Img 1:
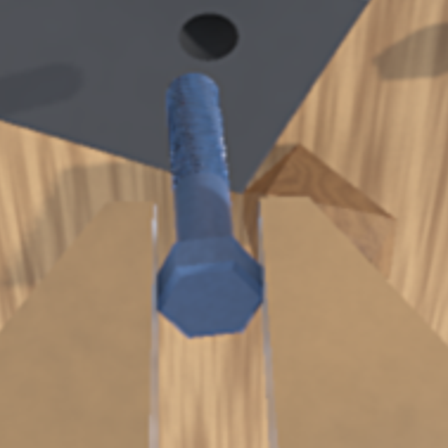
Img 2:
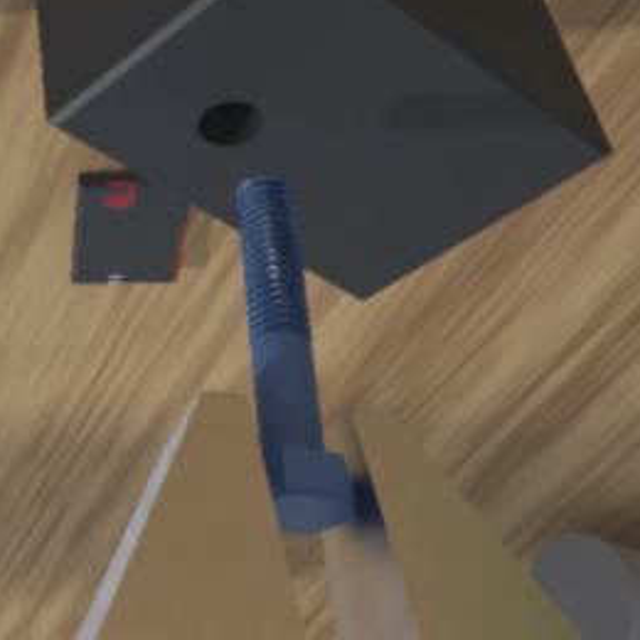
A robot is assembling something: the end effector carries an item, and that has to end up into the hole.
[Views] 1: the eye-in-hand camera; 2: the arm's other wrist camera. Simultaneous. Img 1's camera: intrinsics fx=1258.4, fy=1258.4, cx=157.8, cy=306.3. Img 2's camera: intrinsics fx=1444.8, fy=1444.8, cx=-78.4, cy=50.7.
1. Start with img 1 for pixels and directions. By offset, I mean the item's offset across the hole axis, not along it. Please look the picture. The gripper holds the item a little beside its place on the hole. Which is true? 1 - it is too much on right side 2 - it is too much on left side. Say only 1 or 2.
2

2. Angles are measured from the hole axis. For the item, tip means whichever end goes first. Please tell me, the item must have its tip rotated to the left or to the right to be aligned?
To the right.

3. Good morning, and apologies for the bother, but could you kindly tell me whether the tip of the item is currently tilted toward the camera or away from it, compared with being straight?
Away

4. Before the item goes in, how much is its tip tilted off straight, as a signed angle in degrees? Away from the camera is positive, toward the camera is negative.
+7°
